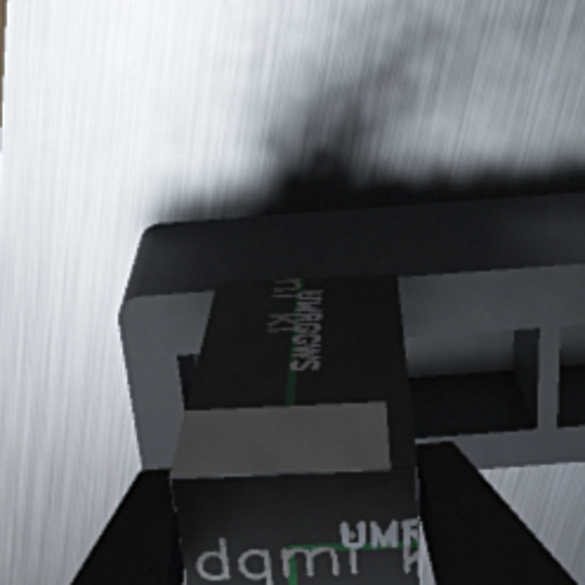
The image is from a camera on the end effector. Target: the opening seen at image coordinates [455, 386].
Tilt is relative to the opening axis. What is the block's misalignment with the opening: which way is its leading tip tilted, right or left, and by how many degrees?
Right, 3 degrees
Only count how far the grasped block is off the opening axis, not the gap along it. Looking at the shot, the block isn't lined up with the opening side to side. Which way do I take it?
Right
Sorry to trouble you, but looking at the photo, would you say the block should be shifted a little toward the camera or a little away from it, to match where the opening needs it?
away
